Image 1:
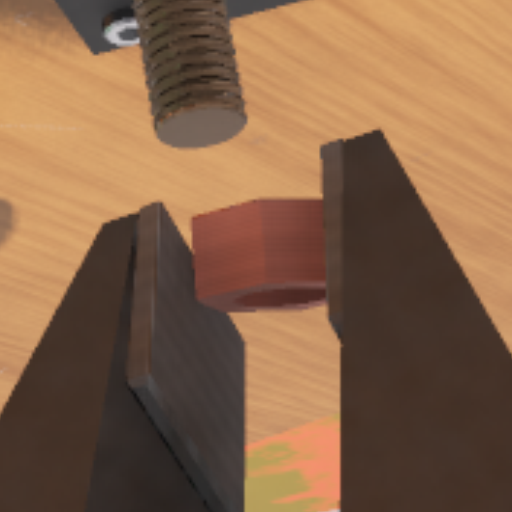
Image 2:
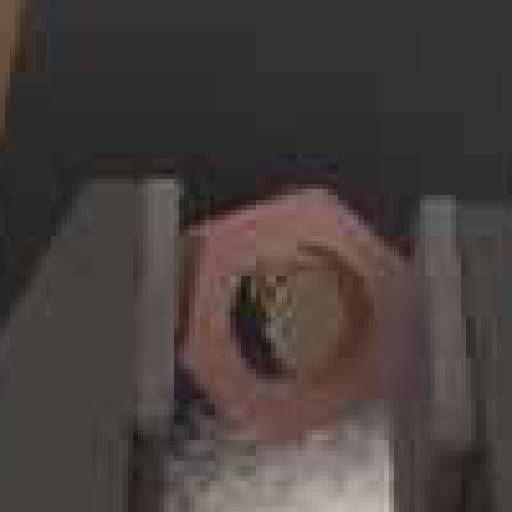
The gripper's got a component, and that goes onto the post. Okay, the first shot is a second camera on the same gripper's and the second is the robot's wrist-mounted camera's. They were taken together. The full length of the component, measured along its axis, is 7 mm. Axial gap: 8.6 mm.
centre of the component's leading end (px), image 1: (277, 215)
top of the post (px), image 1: (201, 129)
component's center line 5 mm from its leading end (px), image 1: (282, 275)
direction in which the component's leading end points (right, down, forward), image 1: [-0.08, -0.97, 0.25]
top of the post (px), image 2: (332, 325)
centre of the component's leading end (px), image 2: (274, 314)
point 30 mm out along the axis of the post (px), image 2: (389, 429)
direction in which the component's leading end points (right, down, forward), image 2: [-0.22, 0.03, 0.97]
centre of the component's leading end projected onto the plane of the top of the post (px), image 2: (264, 290)
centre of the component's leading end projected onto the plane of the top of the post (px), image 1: (259, 121)

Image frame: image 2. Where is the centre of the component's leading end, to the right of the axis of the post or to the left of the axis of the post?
left

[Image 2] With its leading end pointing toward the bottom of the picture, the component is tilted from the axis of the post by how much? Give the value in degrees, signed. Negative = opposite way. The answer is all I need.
8.0

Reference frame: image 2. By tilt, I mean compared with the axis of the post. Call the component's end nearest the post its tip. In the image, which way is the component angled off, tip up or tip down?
Tip down

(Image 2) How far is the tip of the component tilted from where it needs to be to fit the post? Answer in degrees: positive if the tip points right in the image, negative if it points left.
-9.0°

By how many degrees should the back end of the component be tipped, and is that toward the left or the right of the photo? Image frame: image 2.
9.0°, toward the left.

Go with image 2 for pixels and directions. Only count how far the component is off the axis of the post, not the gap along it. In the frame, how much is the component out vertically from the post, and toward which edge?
2.3 mm, toward the top edge

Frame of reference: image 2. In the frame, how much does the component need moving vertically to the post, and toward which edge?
2.3 mm, toward the bottom edge

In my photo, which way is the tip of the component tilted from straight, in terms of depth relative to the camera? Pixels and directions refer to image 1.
Toward the camera
